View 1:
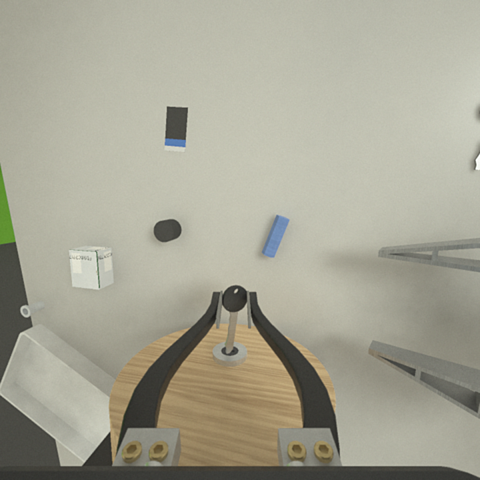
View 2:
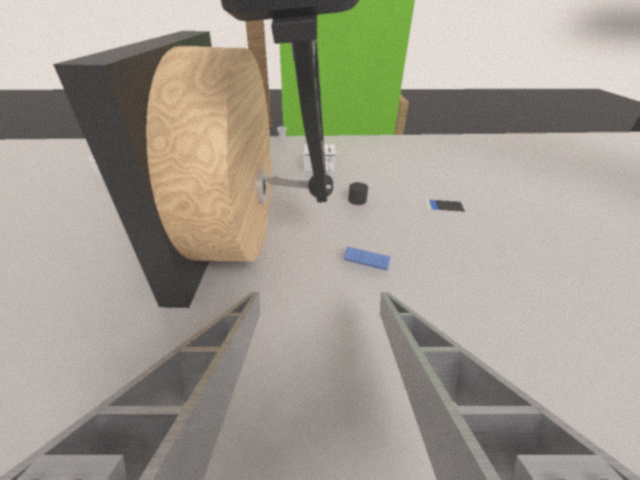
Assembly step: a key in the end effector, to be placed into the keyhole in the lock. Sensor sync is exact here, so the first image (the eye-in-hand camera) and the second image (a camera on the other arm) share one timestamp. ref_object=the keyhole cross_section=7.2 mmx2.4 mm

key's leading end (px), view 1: x=227, y=352
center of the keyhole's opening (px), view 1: x=229, y=350
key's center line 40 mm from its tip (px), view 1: x=234, y=299
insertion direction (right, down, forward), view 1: [-0.02, 0.98, 0.17]
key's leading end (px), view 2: x=266, y=179
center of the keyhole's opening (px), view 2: x=264, y=186
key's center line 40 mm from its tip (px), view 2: x=320, y=185
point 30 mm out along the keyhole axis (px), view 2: x=304, y=187
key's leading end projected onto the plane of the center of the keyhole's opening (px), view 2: x=263, y=179
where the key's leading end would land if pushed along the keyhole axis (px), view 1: x=227, y=355
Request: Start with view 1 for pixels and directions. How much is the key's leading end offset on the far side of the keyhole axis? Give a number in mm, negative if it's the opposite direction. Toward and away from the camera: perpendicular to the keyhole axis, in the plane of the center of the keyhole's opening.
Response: -6
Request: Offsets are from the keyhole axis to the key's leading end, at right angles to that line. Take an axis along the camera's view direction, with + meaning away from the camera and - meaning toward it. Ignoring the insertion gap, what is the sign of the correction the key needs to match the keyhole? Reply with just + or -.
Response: +
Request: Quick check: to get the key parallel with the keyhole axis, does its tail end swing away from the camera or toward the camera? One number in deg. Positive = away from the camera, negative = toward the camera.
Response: -2
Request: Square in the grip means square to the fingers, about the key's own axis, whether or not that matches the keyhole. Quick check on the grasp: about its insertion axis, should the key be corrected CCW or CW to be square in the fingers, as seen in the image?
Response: CW
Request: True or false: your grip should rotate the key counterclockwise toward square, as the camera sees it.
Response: False
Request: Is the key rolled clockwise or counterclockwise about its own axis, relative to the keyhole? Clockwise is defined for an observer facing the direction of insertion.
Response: counterclockwise
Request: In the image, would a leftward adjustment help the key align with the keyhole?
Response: No
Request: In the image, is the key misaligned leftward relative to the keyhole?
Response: Yes
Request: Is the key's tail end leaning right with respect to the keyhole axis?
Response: yes
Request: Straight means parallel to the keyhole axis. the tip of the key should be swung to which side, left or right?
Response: right
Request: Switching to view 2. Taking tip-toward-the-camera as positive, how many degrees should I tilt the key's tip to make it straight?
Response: 4 degrees
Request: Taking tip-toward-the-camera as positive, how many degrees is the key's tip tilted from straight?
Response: -4 degrees
